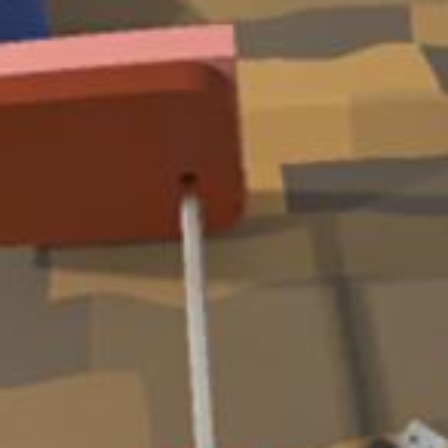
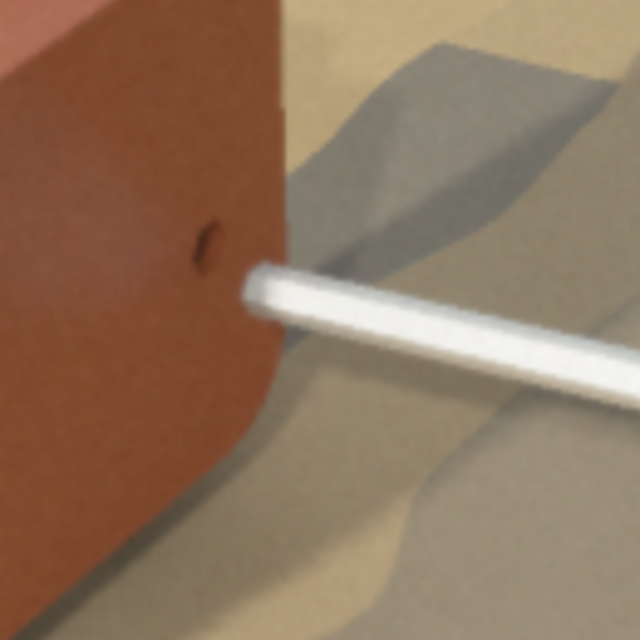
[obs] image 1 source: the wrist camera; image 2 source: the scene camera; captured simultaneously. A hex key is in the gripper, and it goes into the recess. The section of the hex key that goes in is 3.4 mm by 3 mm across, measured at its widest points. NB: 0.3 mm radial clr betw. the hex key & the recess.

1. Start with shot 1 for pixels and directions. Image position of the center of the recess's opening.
(189, 180)
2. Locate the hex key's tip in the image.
(191, 201)
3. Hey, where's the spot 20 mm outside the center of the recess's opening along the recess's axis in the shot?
(187, 269)
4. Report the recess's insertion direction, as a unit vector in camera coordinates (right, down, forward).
[-0.04, -0.77, 0.63]
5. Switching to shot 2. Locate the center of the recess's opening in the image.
(209, 247)
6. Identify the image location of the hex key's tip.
(253, 287)
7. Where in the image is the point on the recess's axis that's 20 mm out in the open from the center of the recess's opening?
(486, 323)
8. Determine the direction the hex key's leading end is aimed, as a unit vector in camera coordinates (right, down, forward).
[-0.78, -0.20, 0.60]
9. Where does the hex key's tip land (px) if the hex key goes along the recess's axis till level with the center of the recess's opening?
(211, 276)
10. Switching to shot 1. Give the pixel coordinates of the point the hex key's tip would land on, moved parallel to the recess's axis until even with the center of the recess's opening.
(191, 188)
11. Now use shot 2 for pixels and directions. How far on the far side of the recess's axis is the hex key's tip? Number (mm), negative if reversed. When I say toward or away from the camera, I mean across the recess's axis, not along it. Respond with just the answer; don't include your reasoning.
+1
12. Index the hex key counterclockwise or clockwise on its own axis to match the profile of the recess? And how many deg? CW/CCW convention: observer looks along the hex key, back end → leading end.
Unclear from this view: probably between 21 degrees clockwise and 20 degrees counterclockwise. A closer look or another angle would help.
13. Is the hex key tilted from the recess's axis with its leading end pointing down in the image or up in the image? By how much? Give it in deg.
Down, 2 degrees
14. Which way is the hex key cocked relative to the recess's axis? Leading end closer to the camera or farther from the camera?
Closer
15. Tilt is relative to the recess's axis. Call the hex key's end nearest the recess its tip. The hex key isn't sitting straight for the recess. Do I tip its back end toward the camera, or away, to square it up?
Toward
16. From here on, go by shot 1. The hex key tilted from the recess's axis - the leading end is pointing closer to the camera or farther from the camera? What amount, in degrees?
0 degrees
